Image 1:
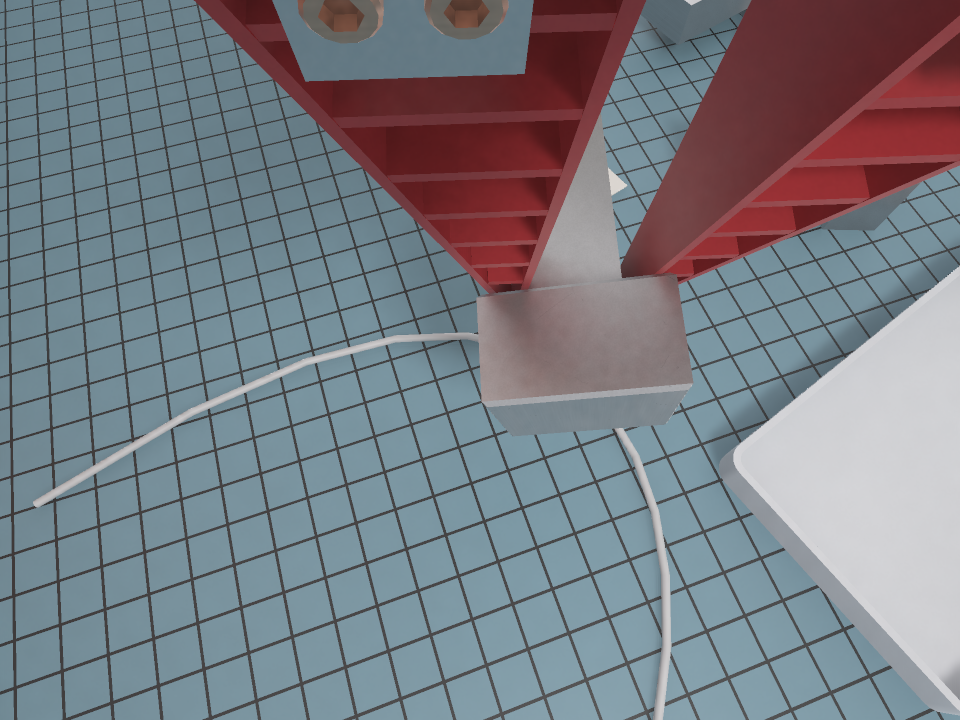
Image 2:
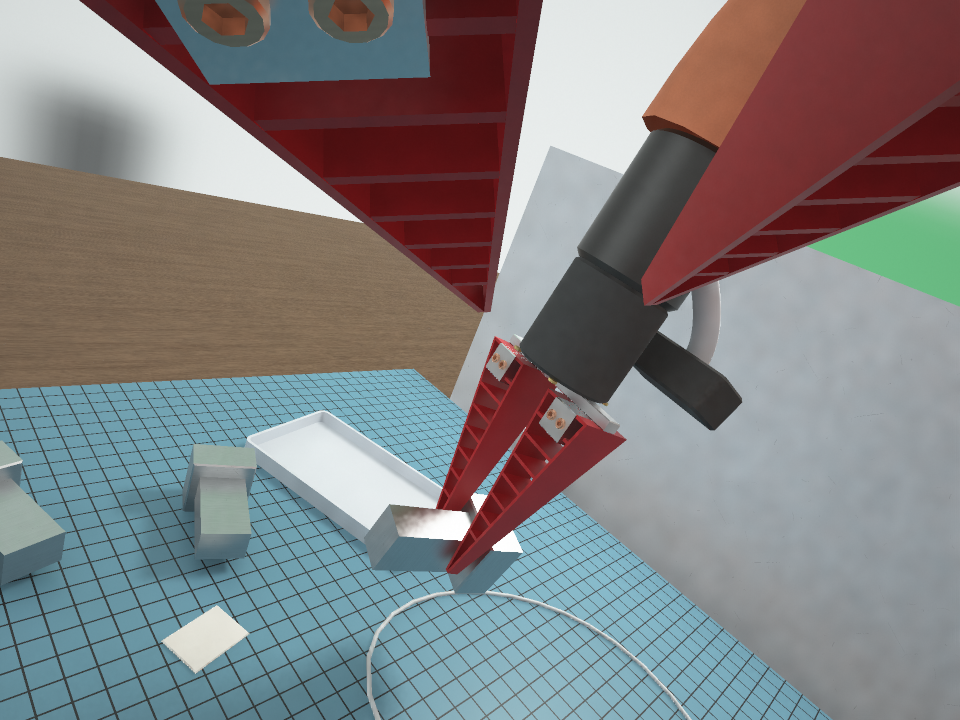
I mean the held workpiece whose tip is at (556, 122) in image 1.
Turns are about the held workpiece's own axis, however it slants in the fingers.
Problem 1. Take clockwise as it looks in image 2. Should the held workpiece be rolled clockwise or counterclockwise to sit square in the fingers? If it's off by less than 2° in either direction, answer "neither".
Counterclockwise
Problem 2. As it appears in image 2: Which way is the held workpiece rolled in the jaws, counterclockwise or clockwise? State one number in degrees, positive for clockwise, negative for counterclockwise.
11.0
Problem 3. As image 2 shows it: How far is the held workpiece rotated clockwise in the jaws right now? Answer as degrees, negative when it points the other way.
11.0
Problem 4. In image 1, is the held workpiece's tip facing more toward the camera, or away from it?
Away
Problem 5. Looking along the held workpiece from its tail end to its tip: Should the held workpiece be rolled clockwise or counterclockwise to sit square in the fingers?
Clockwise
